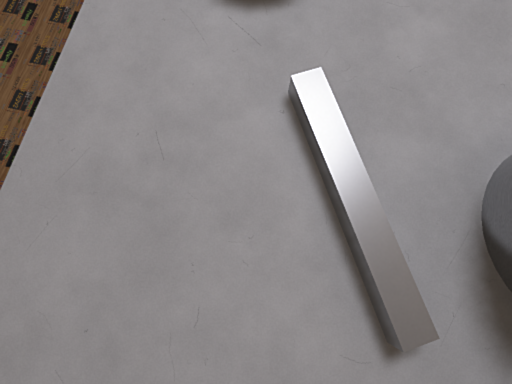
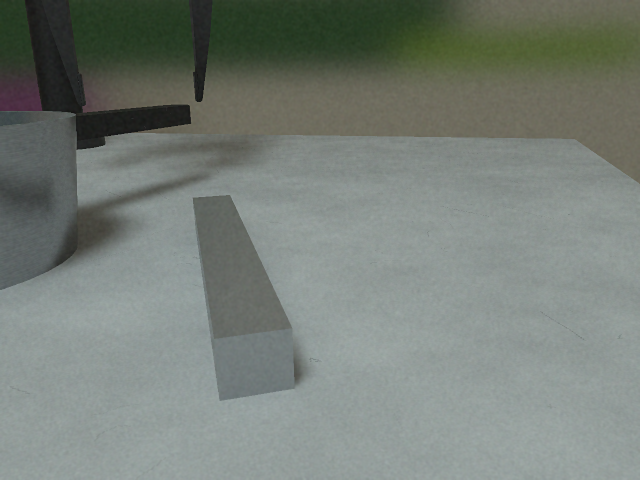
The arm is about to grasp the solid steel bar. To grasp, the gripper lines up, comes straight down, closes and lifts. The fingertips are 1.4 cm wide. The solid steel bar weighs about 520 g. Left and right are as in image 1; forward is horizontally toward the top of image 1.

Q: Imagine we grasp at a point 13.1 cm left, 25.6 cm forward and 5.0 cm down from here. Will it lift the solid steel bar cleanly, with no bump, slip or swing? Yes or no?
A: Yes
